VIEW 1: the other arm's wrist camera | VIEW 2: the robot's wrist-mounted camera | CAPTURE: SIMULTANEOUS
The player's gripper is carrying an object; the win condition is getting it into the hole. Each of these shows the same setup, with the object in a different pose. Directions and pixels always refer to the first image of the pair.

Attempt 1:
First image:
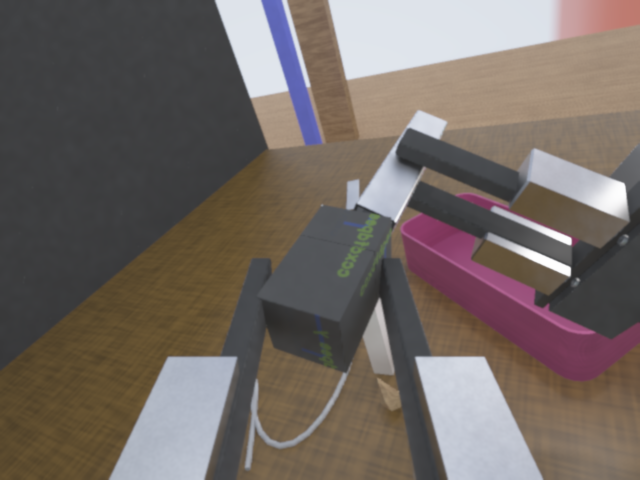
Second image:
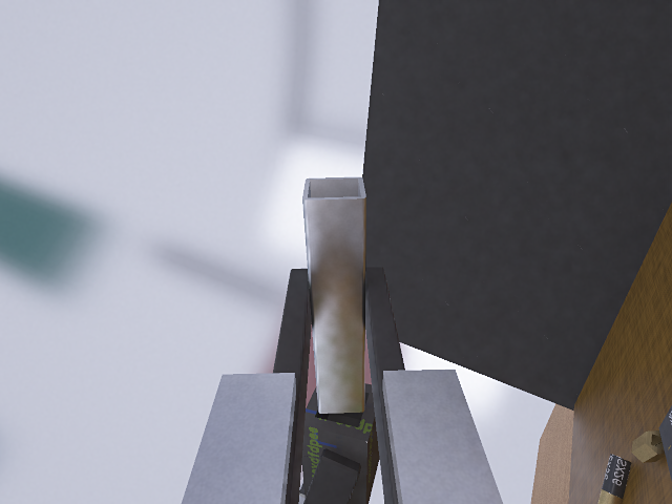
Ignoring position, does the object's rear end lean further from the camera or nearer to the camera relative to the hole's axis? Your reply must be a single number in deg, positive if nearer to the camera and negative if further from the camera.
1
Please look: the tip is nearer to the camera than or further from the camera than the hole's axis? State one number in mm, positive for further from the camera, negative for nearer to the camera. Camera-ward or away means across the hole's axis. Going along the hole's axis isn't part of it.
-1.0
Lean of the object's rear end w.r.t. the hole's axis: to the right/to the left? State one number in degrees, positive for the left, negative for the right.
-1

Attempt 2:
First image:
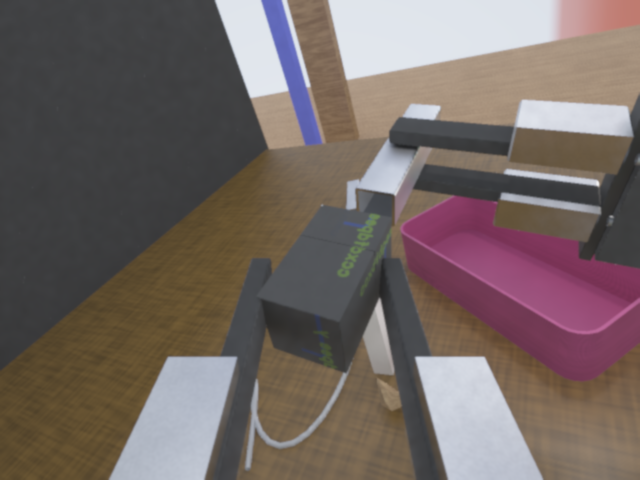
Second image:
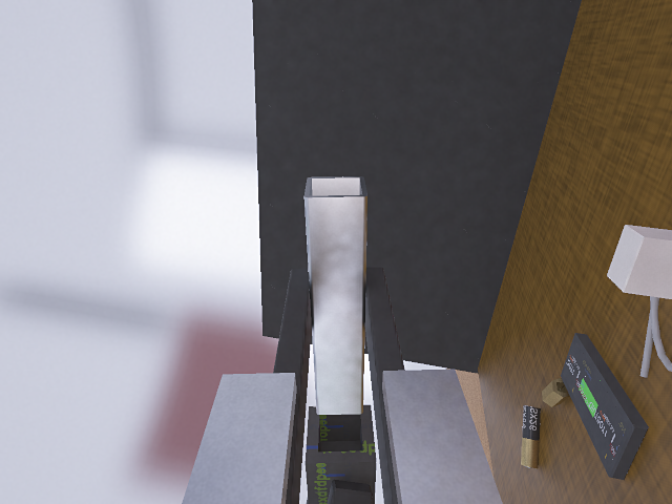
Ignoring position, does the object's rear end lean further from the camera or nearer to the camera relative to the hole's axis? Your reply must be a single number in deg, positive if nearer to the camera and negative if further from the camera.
0
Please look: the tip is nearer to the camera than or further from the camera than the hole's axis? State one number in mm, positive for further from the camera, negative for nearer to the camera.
0.0
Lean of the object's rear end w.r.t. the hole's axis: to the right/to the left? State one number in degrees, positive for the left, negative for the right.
0

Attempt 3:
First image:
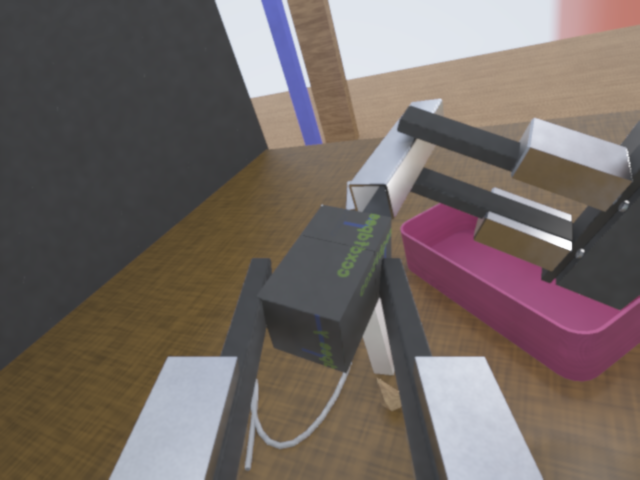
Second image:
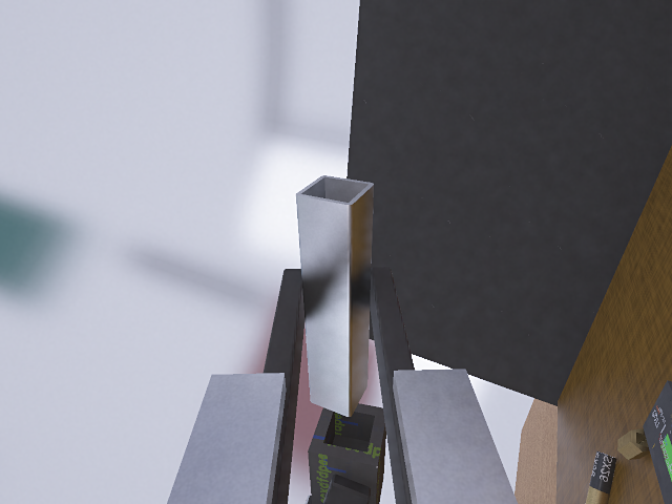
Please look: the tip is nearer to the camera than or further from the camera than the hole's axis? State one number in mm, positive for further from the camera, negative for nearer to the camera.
-4.1
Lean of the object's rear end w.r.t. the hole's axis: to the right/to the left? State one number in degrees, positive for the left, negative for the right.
-2
